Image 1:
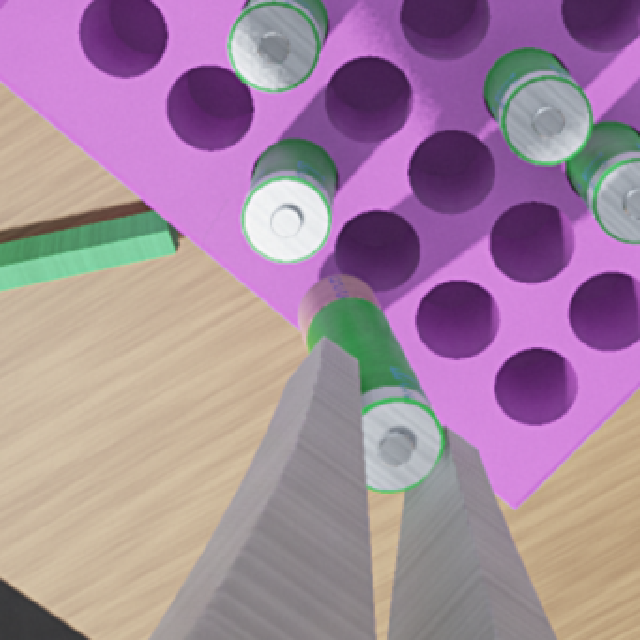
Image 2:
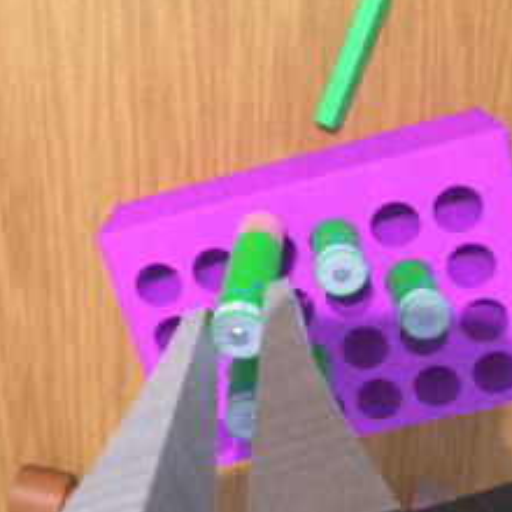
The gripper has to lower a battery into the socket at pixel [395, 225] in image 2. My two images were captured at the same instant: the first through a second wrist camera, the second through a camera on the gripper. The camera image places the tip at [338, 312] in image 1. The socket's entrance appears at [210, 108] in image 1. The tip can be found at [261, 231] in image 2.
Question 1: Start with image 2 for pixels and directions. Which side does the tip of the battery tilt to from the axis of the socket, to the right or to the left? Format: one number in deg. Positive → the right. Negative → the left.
+7

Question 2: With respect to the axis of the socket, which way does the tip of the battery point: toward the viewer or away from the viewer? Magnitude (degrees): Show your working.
Tip at [261, 231]
50 mm back along its center line: [239, 335]
If it were straight, that would be at [257, 309]
The difference has a component of 23.7 px away from the viewer
At about 3.84 px/mm, that's 23.7 / 3.84 = 6.2 mm
Its back end leans asin(6.2 / 50) = 7° that way, so its tip points toward the viewer
=> toward, 7°

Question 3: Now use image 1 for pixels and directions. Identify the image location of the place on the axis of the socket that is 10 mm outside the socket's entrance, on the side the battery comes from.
[202, 120]

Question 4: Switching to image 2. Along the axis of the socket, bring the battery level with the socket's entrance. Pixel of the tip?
[261, 223]

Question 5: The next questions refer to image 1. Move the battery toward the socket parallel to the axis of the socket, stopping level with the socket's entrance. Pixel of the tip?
[338, 300]

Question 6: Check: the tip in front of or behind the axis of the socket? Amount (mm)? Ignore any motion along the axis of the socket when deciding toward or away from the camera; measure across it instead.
behind, 28.7 mm

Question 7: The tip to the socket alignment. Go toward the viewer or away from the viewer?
toward
